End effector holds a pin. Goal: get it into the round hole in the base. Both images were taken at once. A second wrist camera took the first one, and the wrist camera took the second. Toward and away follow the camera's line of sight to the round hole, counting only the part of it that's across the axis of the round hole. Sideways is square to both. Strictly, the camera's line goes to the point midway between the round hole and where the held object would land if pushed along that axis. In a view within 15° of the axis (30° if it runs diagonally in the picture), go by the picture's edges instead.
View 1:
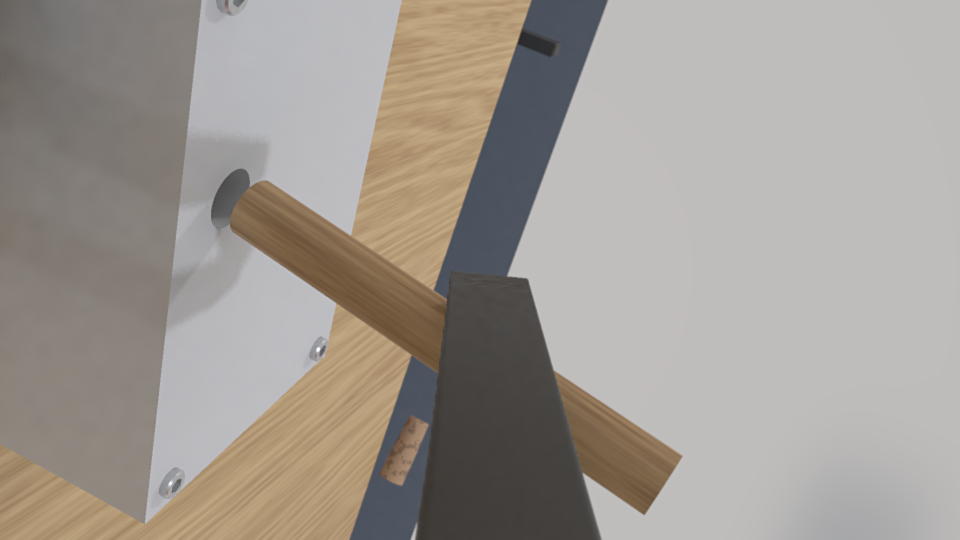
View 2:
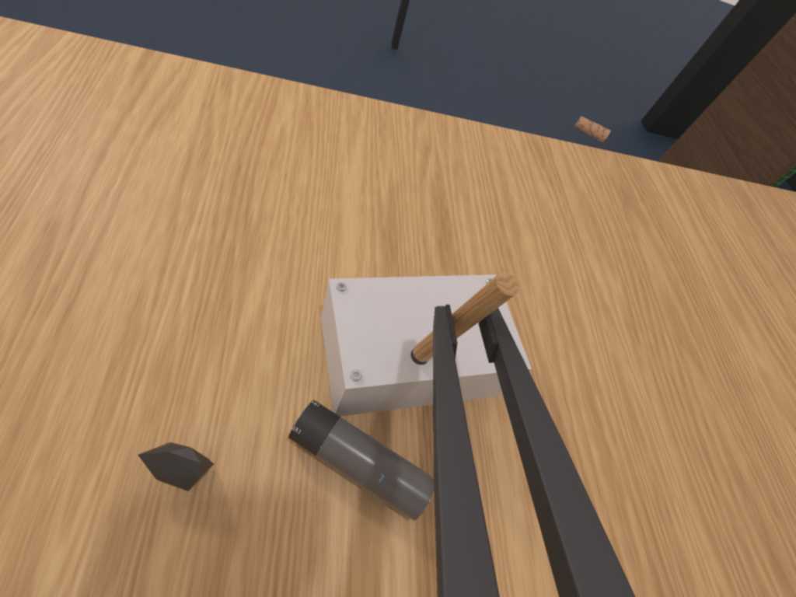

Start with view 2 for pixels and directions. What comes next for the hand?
Swing the pin's rear end 9° left, pivoting on its leading end. Then slide it straight in.
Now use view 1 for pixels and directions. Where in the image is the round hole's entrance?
(230,198)
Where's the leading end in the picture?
(251,207)
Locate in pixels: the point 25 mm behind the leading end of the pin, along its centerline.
(386,298)
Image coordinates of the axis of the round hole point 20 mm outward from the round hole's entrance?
(348,252)
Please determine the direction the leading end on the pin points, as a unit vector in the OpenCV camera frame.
[-0.81, -0.53, 0.25]
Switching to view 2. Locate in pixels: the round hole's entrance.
(420,355)
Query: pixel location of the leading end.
(421,352)
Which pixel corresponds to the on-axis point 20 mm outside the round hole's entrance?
(433,336)
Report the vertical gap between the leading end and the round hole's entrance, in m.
0.0036
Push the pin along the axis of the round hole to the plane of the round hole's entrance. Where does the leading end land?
(419,355)
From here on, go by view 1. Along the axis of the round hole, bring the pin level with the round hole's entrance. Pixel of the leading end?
(231,197)
